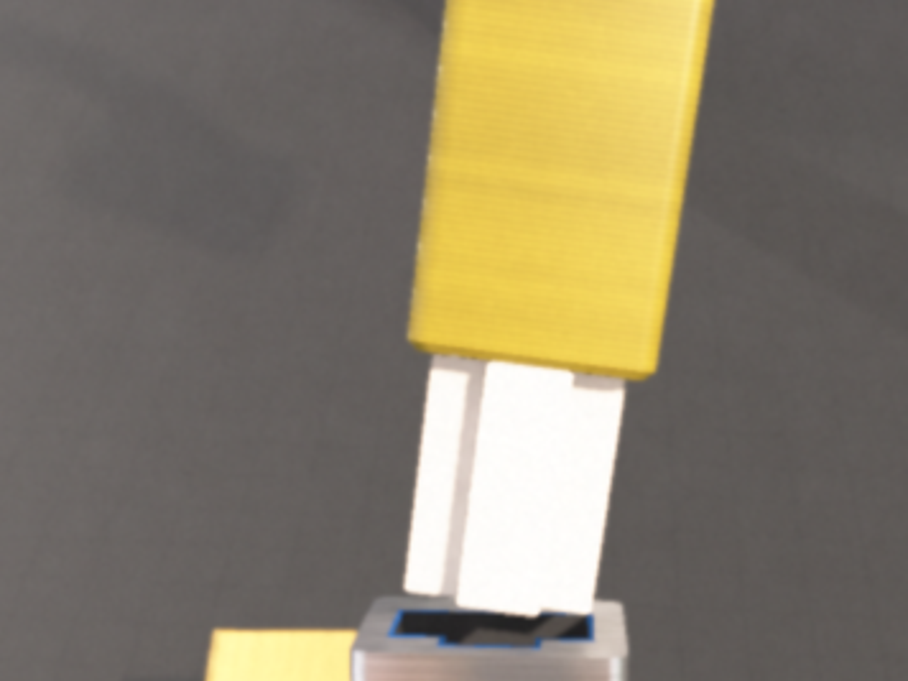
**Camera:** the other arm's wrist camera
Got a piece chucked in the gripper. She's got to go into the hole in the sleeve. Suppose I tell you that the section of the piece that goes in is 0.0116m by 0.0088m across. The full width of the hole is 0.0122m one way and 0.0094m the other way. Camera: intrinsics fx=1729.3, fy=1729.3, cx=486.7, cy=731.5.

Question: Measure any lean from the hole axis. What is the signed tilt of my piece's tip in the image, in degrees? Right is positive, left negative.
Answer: -7°
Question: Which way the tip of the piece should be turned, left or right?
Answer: It should be turned to the right.
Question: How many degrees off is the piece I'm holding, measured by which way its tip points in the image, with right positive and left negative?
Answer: -7°
